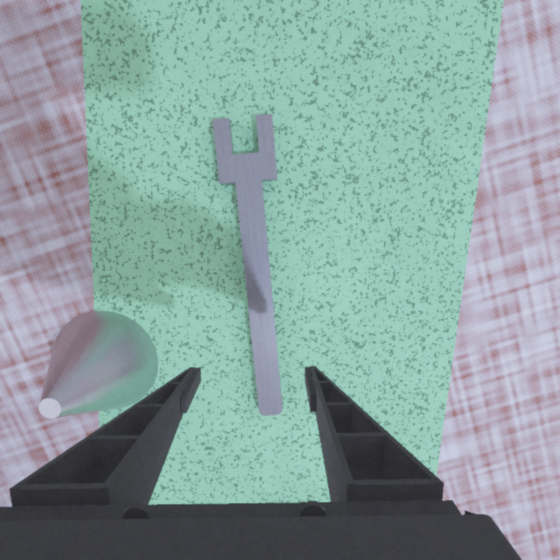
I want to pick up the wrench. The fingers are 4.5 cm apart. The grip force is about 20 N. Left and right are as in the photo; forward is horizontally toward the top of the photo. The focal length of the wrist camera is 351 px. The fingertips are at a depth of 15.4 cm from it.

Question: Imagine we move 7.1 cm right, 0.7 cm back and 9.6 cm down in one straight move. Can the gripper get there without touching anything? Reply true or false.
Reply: false

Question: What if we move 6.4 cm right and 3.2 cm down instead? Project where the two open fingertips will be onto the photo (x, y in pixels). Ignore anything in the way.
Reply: [335, 346] and [420, 345]

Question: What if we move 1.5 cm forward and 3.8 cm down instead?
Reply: [214, 316] and [298, 316]

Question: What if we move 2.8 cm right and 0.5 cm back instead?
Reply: [265, 383] and [367, 382]

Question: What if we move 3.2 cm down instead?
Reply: [213, 347] and [299, 346]

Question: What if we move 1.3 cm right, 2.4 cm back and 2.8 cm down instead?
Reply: [238, 393] and [323, 393]

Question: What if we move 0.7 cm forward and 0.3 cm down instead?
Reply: [202, 356] and [303, 355]

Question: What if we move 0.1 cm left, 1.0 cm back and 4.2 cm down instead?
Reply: [215, 358] and [296, 357]
